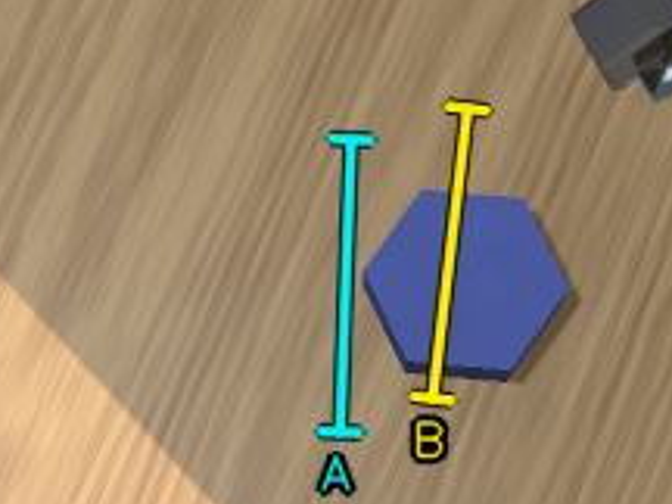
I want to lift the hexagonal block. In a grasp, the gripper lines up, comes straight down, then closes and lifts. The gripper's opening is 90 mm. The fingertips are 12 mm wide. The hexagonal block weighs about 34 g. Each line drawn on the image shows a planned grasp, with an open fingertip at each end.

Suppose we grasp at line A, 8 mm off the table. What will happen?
A finger catches its edge, and pushes it aside.
